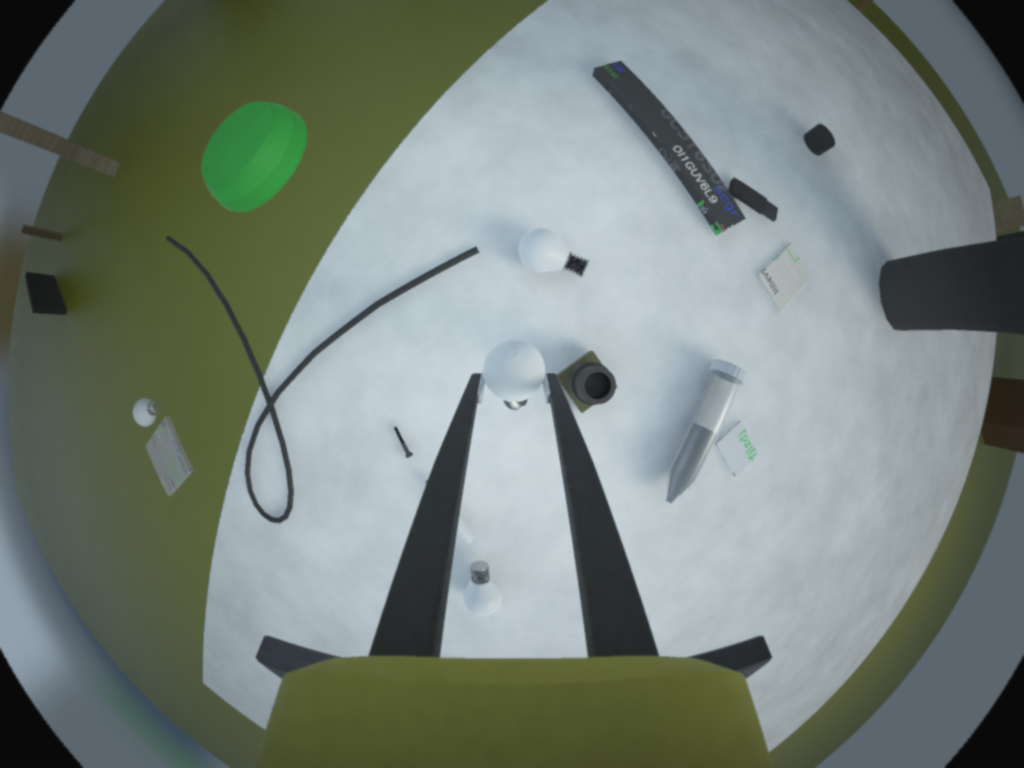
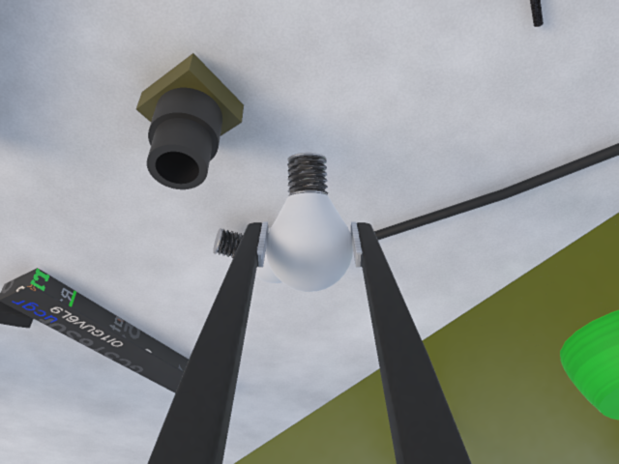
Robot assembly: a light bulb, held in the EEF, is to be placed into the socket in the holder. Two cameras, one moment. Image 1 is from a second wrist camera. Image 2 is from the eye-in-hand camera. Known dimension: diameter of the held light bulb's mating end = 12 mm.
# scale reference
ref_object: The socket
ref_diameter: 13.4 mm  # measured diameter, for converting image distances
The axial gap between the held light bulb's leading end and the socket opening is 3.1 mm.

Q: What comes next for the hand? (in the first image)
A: Swing the light bulb's rear end 32° down in the image, pivoting on its leading end. Move the light bulb 40.0 mm right and 6.2 mm up in the image. Then slide it straight in.
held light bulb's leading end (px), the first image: (515, 399)
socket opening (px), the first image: (598, 385)
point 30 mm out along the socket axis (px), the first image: (614, 391)
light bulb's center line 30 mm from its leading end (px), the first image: (513, 366)
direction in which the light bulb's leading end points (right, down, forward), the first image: [0.03, 0.48, 0.87]
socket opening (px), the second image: (177, 168)
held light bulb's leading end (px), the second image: (306, 158)
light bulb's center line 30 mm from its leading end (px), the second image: (309, 258)
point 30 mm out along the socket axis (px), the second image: (160, 242)
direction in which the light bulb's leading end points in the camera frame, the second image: [-0.03, -0.99, 0.16]
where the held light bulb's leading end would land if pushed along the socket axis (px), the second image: (306, 151)
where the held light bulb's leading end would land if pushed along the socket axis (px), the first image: (515, 398)
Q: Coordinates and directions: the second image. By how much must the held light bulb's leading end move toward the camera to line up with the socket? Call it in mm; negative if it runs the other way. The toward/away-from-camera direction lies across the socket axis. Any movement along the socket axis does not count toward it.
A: -13.3
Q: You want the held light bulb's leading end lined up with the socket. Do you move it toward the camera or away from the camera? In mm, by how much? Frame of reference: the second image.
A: away, 13.3 mm
